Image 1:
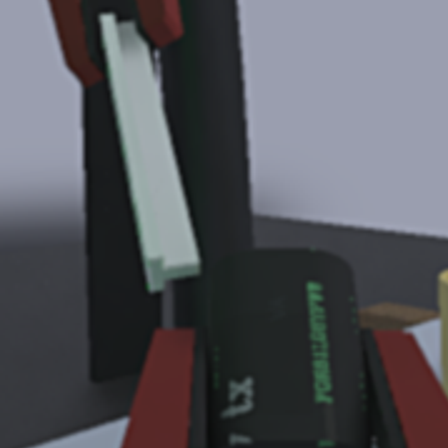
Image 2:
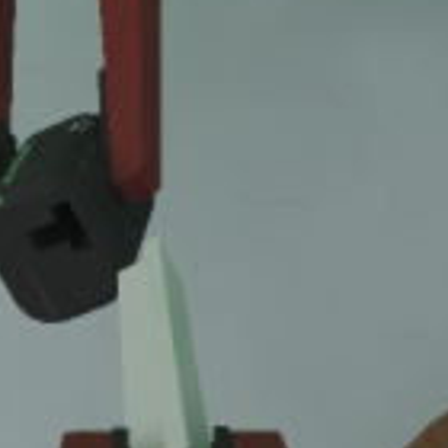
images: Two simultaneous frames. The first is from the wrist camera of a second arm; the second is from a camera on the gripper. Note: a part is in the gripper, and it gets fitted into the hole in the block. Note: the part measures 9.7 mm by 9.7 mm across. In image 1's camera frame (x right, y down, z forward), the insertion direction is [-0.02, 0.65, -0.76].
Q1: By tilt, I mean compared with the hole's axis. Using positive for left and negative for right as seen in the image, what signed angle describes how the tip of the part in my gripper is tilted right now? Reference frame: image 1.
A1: -11.9°
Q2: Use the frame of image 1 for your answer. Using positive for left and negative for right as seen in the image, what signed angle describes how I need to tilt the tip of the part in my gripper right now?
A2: 11.9°
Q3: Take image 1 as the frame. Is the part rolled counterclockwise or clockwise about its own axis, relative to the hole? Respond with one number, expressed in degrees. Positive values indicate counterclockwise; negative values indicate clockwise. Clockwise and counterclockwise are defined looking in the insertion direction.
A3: 0.0
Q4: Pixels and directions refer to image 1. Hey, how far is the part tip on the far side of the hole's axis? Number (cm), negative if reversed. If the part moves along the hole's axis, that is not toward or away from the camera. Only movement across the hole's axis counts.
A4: 1.00
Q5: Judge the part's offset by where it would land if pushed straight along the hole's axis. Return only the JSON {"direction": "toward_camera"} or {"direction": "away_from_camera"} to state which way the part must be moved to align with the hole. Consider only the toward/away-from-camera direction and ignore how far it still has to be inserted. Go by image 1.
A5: {"direction": "toward_camera"}
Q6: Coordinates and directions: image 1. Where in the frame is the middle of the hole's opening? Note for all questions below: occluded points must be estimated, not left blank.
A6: (260, 279)
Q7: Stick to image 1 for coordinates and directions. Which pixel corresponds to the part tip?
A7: (174, 273)
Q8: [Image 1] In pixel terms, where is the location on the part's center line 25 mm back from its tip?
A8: (154, 180)
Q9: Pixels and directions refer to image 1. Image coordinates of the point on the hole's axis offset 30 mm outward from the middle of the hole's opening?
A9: (256, 160)
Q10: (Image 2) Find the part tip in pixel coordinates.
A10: (145, 268)
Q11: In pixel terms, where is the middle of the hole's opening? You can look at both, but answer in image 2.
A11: (56, 233)
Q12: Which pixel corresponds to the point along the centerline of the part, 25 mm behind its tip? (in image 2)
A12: (151, 323)
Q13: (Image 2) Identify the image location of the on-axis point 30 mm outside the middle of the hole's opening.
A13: (20, 307)
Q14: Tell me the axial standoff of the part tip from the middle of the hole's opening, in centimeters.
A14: 0.93
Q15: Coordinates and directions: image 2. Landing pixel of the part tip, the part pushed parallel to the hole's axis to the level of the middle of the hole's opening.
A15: (152, 246)
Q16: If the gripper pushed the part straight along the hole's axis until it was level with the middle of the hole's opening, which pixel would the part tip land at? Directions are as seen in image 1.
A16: (172, 313)
